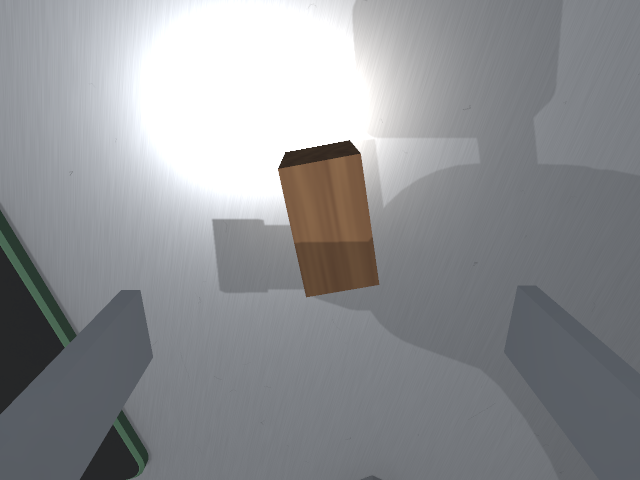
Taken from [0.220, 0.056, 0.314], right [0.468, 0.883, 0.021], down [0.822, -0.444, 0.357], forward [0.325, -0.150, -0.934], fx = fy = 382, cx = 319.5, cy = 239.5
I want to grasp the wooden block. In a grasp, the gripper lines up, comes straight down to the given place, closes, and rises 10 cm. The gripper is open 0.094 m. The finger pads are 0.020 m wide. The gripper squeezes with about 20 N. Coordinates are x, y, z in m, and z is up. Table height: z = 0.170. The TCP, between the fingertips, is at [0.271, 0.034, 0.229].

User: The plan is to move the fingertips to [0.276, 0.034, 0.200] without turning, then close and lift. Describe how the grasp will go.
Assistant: It's held firmly, and lifts cleanly.

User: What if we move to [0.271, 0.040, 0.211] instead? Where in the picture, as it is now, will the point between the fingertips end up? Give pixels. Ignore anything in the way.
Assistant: [345, 280]

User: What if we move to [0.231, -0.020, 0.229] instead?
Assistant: [61, 292]

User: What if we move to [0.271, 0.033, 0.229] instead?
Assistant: [324, 324]

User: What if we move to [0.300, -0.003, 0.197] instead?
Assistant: [273, 371]

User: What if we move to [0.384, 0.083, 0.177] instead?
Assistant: [530, 398]

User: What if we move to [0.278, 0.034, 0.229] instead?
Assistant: [342, 341]

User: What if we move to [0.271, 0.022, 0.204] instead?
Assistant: [293, 293]
